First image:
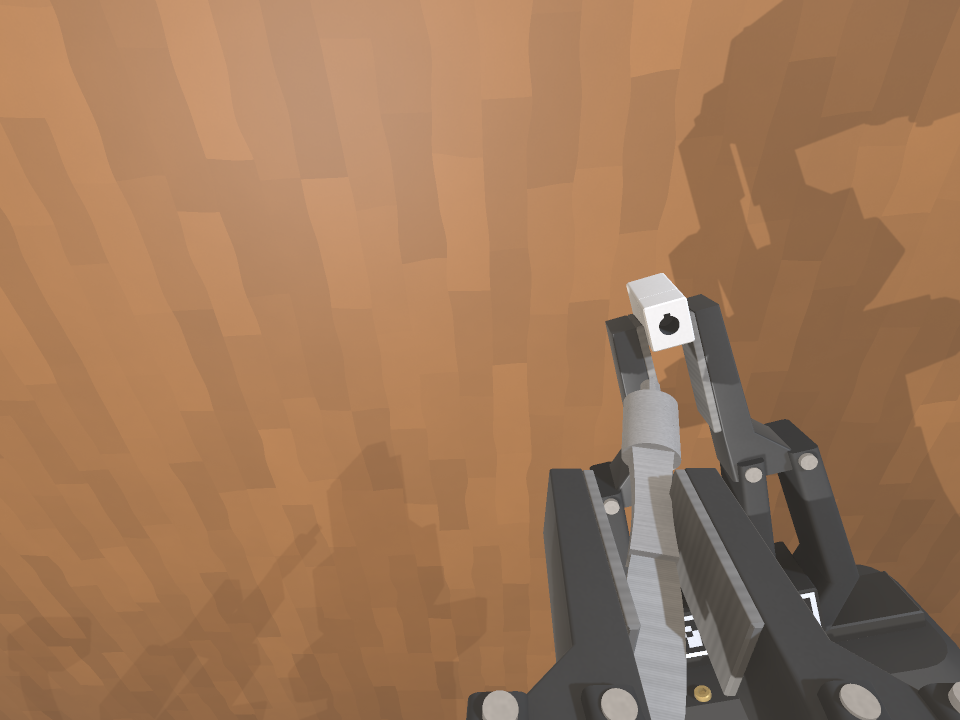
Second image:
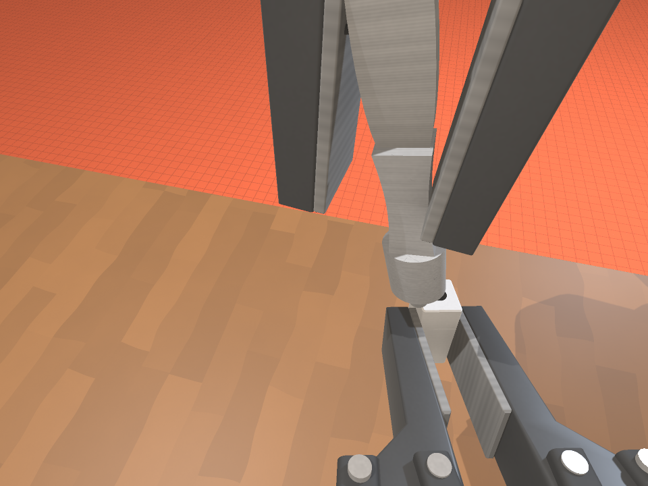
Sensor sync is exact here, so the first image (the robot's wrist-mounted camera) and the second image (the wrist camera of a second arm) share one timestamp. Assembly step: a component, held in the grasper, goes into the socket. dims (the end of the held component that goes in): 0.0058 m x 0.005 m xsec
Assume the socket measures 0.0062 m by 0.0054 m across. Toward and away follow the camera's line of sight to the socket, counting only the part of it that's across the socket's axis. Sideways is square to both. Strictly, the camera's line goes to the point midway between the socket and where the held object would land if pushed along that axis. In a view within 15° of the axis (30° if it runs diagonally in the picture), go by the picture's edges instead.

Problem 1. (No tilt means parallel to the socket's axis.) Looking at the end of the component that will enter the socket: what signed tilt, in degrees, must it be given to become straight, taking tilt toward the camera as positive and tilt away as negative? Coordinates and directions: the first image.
-9°
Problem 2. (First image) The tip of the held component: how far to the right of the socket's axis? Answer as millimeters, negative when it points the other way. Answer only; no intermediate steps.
-12
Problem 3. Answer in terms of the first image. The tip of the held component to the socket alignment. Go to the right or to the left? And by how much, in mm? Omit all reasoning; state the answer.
right, 12 mm
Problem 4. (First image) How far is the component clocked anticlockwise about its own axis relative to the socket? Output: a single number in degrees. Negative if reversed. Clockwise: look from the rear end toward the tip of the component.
-19
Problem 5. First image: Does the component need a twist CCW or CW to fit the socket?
It needs a 19° twist CCW.
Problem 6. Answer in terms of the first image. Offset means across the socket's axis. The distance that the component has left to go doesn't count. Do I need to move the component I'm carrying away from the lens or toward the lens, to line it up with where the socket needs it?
I need to move it toward the lens.
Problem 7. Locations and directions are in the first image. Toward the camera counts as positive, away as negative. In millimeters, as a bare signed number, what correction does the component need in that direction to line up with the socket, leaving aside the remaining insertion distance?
8
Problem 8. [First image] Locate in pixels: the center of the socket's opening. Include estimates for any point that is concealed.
(669, 325)
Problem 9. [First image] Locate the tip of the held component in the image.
(650, 386)
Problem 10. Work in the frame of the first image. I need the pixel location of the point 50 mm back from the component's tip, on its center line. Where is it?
(651, 556)
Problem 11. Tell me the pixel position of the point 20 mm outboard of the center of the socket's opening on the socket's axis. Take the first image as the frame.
(690, 354)
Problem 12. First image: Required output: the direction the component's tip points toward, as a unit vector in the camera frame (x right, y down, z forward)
[0.21, -0.63, 0.74]
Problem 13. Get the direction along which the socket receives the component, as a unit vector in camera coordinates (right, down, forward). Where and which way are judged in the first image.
[0.05, -0.39, 0.92]
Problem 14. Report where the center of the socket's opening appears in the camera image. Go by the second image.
(437, 294)
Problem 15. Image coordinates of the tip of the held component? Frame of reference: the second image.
(418, 299)
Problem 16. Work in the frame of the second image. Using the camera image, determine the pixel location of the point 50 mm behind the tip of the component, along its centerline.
(404, 148)
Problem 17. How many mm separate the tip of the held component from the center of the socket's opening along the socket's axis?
9 mm
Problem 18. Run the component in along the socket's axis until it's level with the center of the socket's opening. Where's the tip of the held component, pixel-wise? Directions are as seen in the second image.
(413, 323)
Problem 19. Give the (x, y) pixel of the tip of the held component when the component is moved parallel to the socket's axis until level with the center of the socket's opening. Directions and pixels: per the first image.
(642, 371)
